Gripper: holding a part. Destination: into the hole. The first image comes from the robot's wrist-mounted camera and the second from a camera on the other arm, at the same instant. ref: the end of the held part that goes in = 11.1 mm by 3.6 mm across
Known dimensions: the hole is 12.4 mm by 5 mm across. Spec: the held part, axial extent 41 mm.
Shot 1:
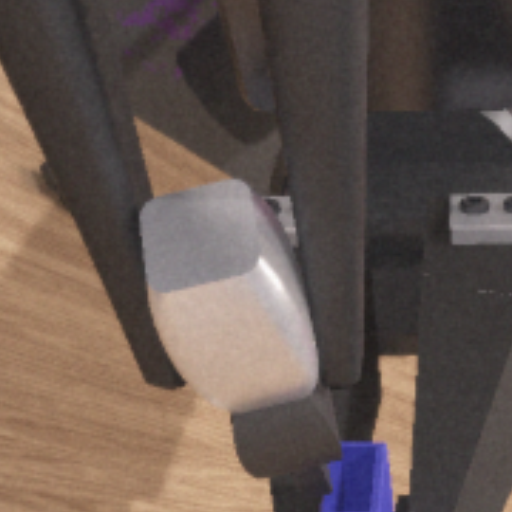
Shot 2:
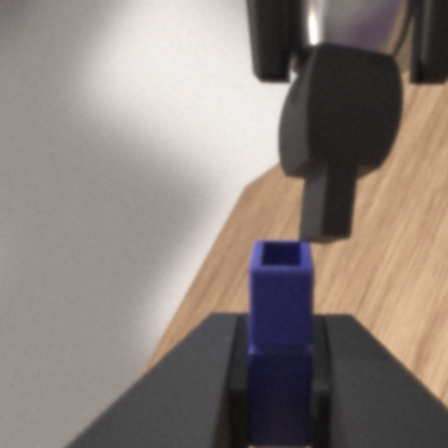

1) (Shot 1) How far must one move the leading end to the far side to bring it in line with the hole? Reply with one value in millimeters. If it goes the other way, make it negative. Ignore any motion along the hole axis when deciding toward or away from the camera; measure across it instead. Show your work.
Shot 1: leading end at [313, 461], hole at [353, 478]
Shot 2: leading end at [322, 240], hole at [282, 253]
Let g be the gap along the axis, d the offset away from shot 1's camera, and s the offset to the right in shot 1
s ≈ -4.6 mm
In shot 1 it looks 2.8 mm out along the axis: 0.75 g + 0.66 d + 0.01 s = 2.8
In shot 2 it looks 1.6 mm out along the axis: 0.97 g - 0.24 d - 0.05 s = 1.6
Solving: g = 1.9 mm, d = 2.1 mm
=> -2.1
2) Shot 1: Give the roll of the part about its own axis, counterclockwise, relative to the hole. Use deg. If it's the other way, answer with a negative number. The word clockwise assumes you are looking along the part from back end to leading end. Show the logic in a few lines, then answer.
Across its leading end, its midline runs from [300, 464] to [326, 457]
Matched to the hole, that would run from [300, 462] to [327, 460]
So it's rolled about 11° counterclockwise
=> 11
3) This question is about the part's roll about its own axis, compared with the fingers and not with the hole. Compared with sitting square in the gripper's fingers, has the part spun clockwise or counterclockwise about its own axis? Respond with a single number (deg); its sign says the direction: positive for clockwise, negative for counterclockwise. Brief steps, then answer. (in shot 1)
Across its leading end, its midline runs from [300, 464] to [326, 457]
Square in the fingers, that would run from [300, 461] to [327, 460]
So it's rolled about 13° counterclockwise
=> -13
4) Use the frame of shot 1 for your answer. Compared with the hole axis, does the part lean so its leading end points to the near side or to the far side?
far side
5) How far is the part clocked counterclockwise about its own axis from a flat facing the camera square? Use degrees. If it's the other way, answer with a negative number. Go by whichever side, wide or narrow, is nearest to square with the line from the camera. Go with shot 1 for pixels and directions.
-14
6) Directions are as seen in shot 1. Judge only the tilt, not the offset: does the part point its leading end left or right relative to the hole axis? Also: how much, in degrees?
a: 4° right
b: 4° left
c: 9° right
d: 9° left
c
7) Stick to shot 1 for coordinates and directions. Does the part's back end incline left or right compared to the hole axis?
left
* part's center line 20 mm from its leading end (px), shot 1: [266, 368]
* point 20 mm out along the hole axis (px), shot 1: [334, 345]
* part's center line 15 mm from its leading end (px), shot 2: [335, 116]
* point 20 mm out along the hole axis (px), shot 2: [284, 82]
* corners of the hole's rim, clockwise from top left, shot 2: [263, 241], [301, 241], [303, 266], [260, 266]
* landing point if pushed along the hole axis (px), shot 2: [322, 256]
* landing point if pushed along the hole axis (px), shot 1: [315, 472]
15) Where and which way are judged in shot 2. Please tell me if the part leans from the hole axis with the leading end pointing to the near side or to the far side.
near side
